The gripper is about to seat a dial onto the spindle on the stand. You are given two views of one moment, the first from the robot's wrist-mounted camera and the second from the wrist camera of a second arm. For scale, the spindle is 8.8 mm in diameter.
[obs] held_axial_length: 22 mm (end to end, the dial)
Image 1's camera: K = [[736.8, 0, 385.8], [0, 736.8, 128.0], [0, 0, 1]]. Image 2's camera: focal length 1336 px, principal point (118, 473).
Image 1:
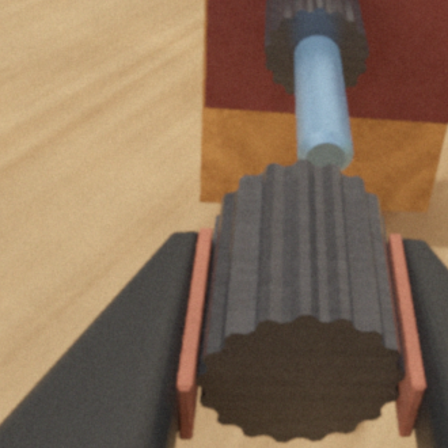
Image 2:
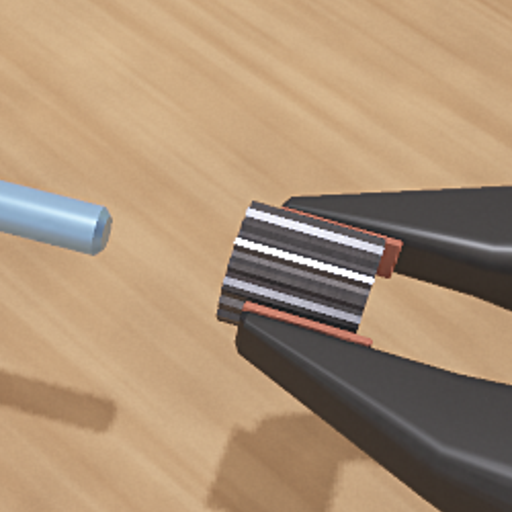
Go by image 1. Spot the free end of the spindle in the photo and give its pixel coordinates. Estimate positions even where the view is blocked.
(325, 158)
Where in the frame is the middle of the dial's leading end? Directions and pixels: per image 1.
(300, 224)
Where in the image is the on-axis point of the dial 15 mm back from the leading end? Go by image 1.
(301, 323)
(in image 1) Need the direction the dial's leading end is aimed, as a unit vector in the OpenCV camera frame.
[-0.10, -0.59, 0.80]
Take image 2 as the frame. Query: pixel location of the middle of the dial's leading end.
(235, 260)
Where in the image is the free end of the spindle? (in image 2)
(106, 233)
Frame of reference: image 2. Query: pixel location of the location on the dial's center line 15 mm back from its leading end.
(322, 286)
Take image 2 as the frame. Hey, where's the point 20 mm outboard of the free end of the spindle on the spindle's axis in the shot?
(217, 261)
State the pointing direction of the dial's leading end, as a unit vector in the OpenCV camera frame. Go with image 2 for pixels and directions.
[-0.94, -0.30, 0.13]
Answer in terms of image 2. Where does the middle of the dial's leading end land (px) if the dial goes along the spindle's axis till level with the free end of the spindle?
(97, 225)
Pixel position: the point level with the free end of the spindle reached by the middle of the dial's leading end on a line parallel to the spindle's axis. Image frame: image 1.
(297, 118)
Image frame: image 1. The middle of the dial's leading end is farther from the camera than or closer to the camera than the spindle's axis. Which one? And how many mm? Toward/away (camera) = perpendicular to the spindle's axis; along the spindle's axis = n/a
8 mm closer
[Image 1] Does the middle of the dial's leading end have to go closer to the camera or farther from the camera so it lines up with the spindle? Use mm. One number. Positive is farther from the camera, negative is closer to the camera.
8
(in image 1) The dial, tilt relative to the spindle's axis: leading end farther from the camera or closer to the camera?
closer
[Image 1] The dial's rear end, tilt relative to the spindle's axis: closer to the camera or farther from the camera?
farther
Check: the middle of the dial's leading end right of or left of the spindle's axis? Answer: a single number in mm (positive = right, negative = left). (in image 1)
-4
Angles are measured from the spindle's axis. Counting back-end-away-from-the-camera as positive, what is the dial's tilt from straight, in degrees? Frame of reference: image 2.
2 degrees
